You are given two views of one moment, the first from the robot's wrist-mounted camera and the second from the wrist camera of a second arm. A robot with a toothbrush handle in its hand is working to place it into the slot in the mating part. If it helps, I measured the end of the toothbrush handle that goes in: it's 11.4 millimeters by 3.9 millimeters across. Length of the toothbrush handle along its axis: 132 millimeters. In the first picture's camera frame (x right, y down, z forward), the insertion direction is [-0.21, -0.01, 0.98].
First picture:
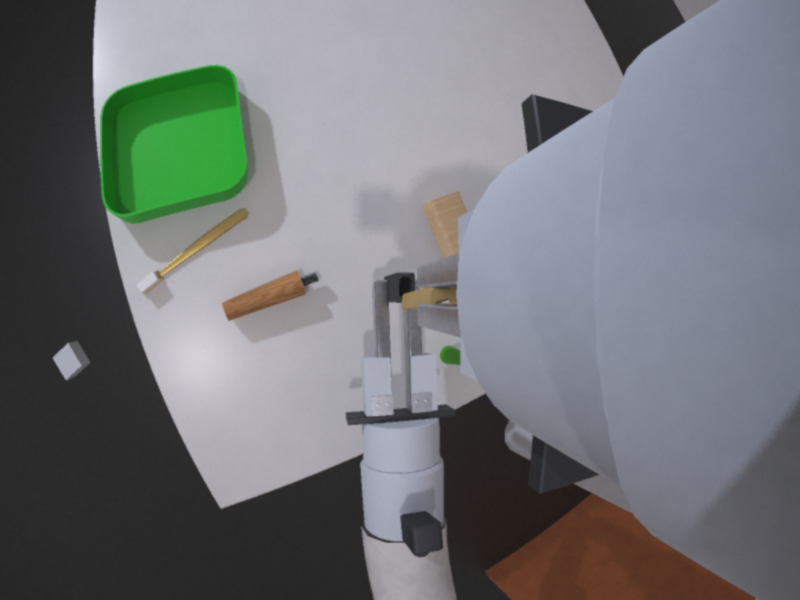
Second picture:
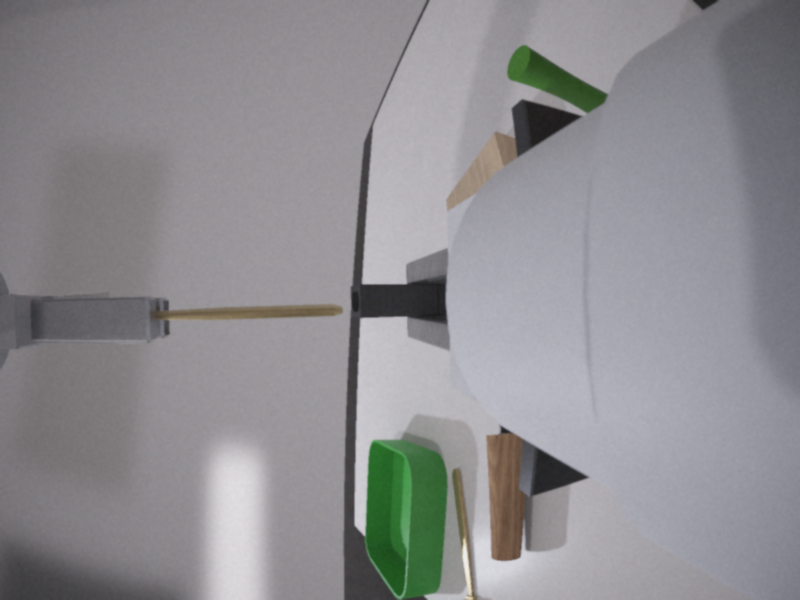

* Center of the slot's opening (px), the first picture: (405, 287)
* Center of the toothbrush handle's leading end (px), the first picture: (403, 301)
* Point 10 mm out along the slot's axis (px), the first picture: (408, 287)
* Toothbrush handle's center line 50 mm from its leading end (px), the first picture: (421, 298)
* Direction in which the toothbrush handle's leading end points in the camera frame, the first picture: [-0.20, 0.04, 0.98]
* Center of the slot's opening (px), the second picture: (355, 301)
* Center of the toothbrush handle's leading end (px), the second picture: (341, 309)
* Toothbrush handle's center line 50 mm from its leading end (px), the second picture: (225, 313)
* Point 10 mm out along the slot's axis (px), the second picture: (333, 301)
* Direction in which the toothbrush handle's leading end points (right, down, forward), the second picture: [0.96, -0.03, 0.27]
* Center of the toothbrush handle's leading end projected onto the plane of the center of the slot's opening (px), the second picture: (360, 309)
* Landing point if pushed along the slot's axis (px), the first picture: (401, 301)
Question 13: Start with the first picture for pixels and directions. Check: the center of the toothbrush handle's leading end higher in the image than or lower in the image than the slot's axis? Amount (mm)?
Lower, 10 mm
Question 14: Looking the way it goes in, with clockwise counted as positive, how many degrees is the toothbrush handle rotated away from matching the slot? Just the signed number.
+9
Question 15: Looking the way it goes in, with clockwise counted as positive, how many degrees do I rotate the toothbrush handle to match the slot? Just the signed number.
-9
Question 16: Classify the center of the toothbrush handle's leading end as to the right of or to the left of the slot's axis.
Left
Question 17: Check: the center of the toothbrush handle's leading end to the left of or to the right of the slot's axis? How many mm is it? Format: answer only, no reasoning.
Left, 3 mm
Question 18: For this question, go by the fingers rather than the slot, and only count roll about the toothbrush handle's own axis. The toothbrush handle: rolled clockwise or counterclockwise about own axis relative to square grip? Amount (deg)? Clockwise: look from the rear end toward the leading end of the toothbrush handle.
Clockwise, 9°
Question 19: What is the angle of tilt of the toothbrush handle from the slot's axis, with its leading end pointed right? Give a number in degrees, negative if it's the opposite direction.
1
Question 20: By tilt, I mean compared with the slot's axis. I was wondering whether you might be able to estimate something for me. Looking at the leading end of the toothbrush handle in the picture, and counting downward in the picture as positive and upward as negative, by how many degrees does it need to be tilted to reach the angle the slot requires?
-3°
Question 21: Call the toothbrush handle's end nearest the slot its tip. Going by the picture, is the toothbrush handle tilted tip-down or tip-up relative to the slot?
tip-down
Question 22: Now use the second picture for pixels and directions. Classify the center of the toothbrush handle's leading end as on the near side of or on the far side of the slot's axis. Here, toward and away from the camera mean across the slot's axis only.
Near side
